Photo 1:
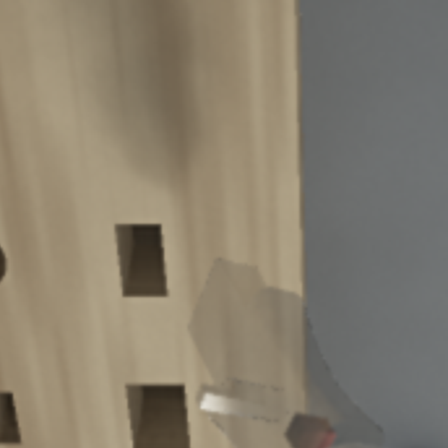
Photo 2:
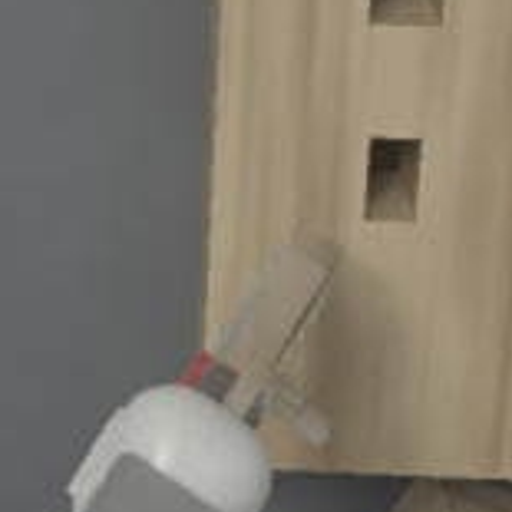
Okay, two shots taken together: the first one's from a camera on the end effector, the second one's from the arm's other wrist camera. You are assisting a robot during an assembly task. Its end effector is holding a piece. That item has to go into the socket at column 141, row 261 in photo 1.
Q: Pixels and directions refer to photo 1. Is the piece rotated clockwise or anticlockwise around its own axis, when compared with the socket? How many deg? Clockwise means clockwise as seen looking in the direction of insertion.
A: 26 degrees clockwise
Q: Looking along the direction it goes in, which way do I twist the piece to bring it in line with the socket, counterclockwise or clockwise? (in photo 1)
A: Twist it 26° counterclockwise.
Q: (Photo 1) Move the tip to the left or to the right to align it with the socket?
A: left
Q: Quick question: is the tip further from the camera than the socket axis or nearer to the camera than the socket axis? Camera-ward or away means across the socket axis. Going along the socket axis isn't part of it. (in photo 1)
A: nearer
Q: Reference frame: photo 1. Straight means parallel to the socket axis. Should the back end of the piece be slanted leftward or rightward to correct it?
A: It should be slanted leftward.
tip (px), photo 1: [220, 296]
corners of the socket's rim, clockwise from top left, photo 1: [114, 223], [161, 223], [168, 297], [122, 297]
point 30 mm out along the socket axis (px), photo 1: [108, 423]
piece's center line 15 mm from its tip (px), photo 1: [264, 377]
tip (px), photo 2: [303, 266]
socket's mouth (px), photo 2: [392, 180]
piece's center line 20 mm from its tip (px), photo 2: [242, 369]
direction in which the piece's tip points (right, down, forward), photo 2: [0.40, -0.27, 0.88]
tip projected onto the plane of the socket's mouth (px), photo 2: [291, 206]
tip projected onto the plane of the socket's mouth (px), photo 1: [228, 235]
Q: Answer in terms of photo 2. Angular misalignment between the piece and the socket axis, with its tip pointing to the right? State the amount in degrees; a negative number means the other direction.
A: 19
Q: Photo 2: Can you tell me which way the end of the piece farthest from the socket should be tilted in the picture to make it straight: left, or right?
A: Right
